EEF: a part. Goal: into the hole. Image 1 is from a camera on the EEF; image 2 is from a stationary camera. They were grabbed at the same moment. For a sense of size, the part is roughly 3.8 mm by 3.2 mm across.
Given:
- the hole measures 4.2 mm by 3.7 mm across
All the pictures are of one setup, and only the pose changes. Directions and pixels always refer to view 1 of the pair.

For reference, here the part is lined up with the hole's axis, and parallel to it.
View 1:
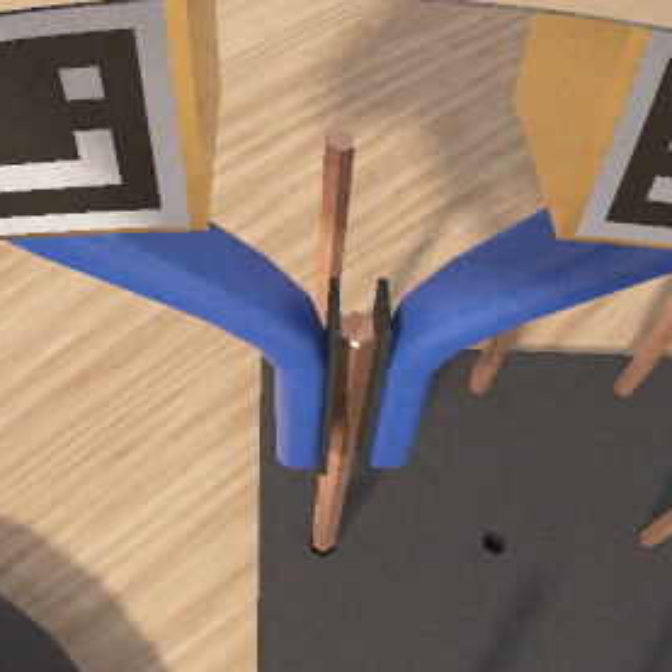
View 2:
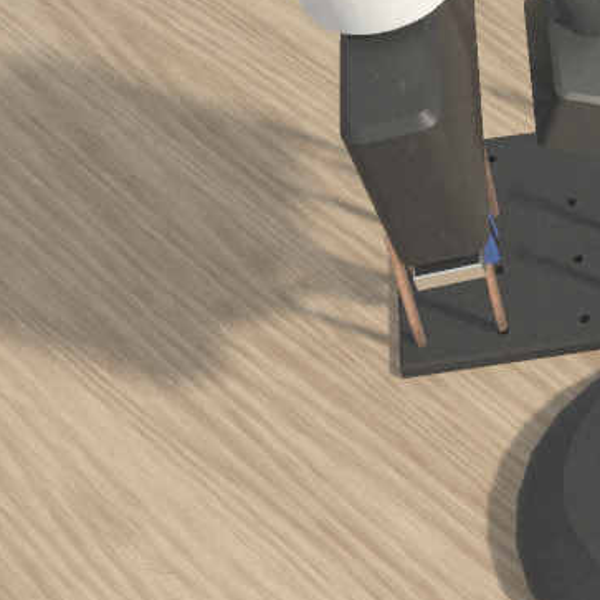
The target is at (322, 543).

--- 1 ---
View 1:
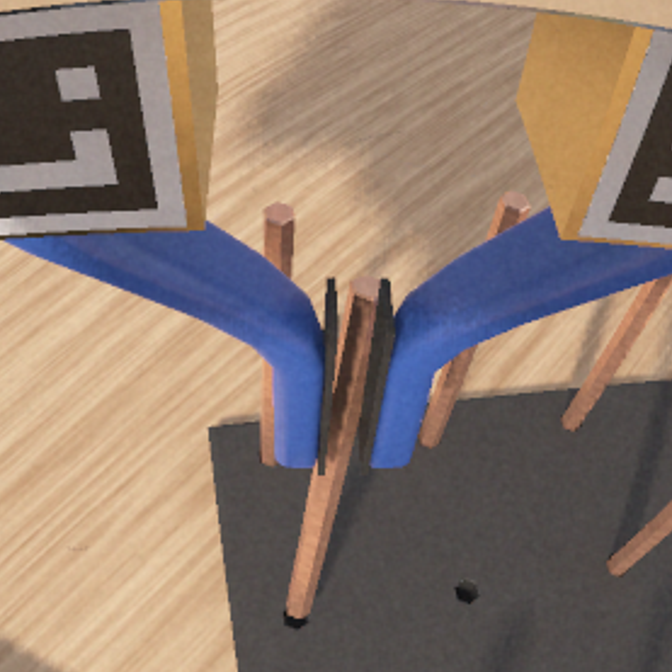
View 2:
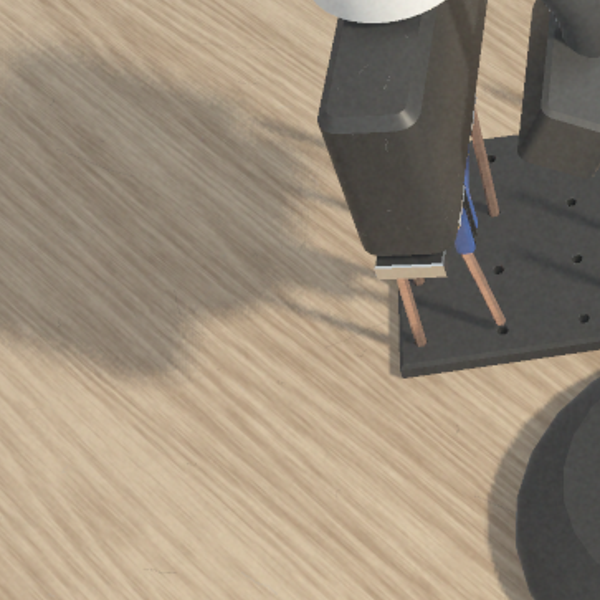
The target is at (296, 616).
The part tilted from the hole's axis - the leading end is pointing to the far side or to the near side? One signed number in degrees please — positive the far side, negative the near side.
-11
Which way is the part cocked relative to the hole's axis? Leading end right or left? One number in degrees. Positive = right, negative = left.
-2
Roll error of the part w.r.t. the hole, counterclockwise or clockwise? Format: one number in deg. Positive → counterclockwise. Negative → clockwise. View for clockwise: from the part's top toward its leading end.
-2
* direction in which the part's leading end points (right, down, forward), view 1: [-0.09, 0.61, 0.79]

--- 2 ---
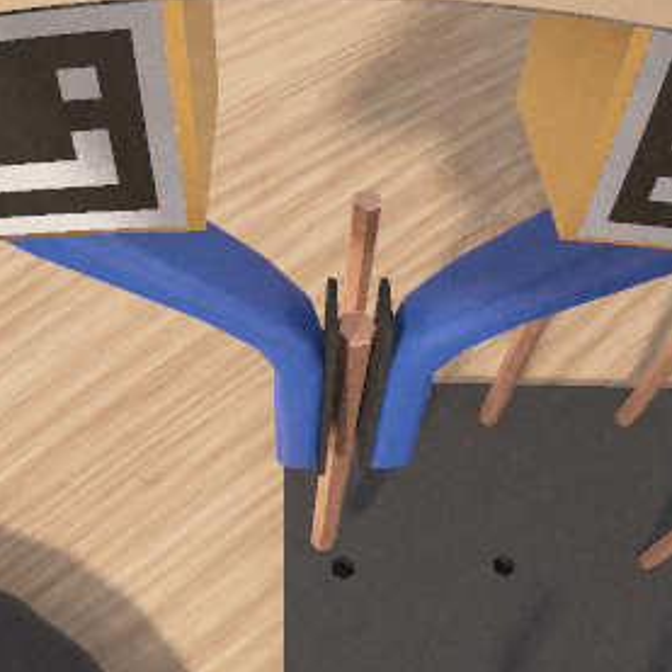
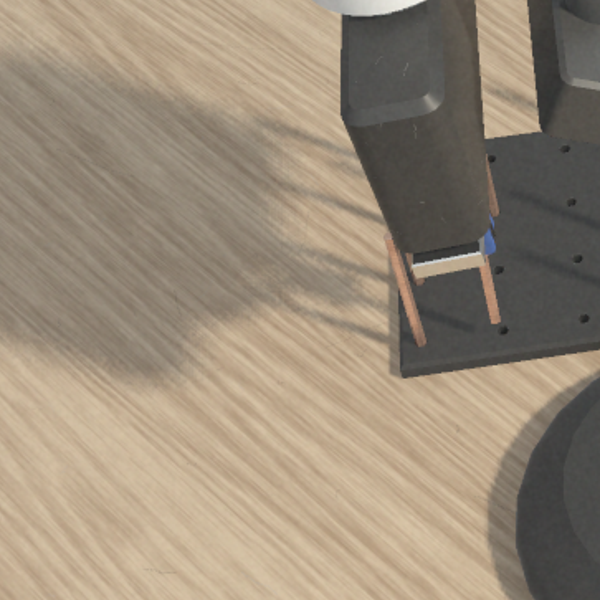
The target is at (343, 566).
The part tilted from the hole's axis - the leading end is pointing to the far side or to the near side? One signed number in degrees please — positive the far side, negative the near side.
+1
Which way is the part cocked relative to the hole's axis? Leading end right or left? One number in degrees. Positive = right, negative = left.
0
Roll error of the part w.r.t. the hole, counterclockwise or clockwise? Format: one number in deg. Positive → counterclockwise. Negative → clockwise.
-22
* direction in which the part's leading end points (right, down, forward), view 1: [0.00, 0.38, 0.93]

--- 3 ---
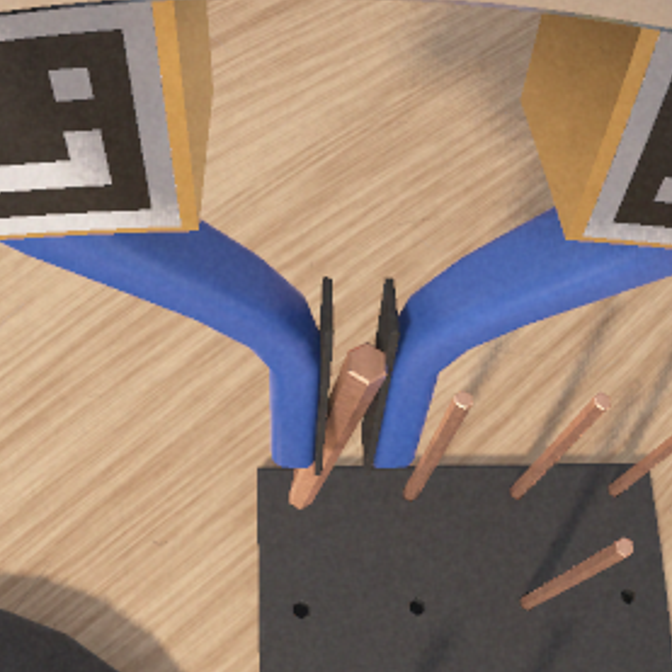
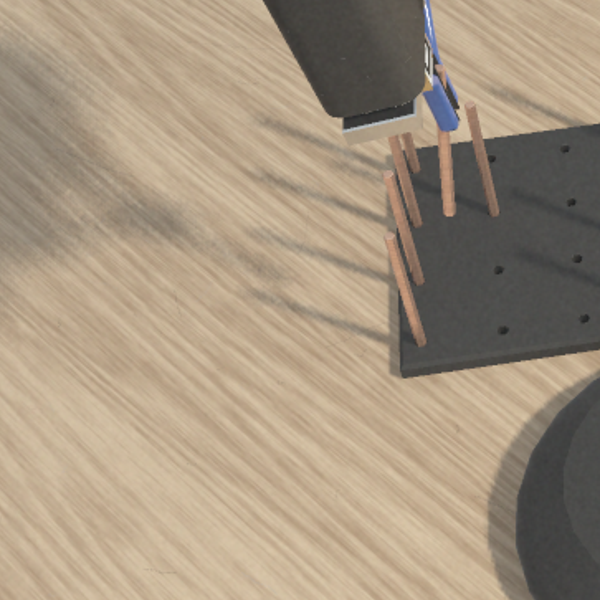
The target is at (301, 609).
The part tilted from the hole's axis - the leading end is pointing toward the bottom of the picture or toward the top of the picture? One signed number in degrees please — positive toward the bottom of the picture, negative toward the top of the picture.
-7
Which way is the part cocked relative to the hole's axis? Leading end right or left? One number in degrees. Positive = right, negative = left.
-3
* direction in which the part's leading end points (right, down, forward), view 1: [-0.07, 0.22, 0.97]

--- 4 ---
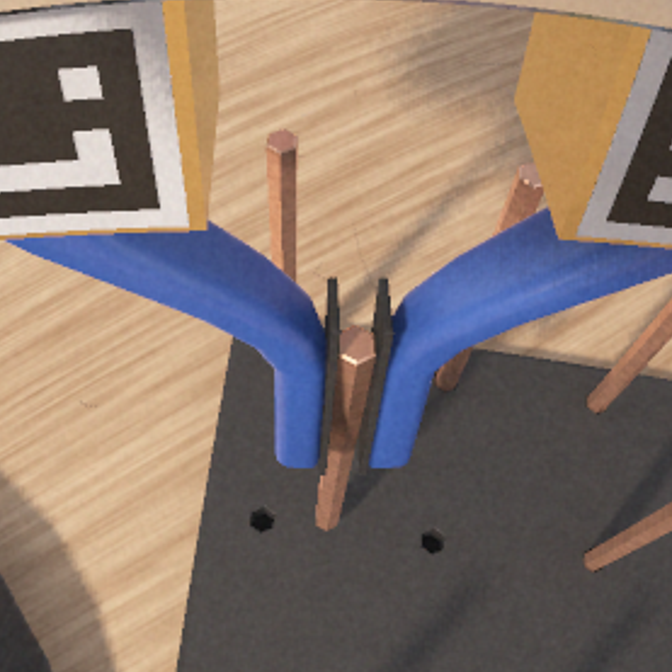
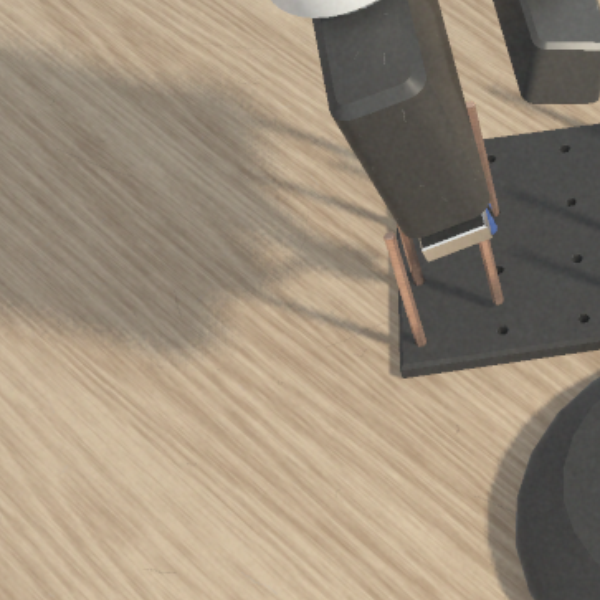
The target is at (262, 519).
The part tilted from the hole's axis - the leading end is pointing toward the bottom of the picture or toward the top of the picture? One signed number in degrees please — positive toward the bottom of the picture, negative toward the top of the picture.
0
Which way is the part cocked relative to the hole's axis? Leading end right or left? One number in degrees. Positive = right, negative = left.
0
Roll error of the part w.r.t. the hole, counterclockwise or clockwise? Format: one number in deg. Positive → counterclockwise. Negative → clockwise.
+8
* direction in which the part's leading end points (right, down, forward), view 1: [0.01, 0.30, 0.95]
